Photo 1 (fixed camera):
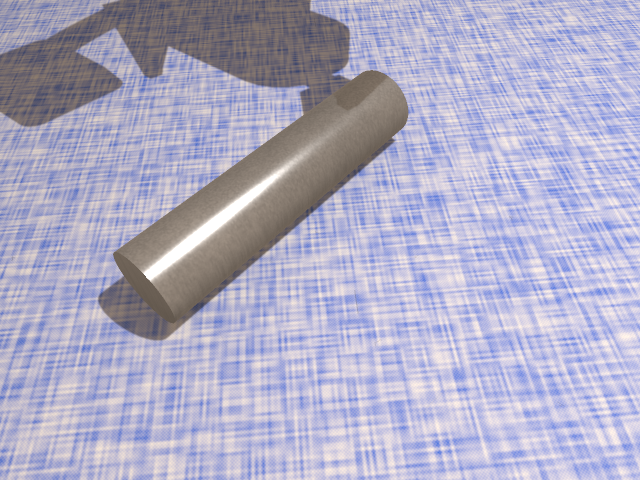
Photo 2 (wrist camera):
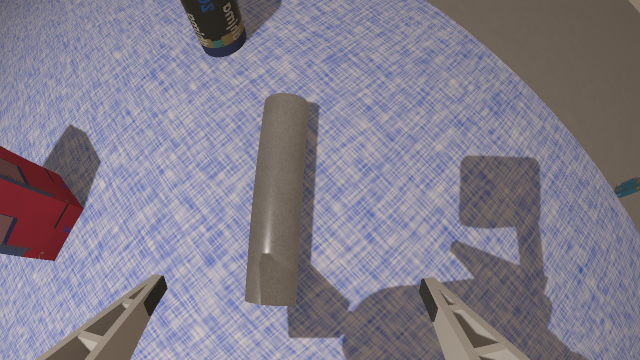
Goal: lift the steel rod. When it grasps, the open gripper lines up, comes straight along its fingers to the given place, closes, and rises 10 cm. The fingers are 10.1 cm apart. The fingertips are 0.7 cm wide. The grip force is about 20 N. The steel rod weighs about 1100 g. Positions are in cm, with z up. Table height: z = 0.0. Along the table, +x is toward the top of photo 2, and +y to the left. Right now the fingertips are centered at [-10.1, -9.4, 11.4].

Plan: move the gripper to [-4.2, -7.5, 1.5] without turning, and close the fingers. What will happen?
It's held firmly, and lifts cleanly.

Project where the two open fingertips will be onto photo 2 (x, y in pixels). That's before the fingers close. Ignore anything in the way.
[211, 195] and [347, 195]
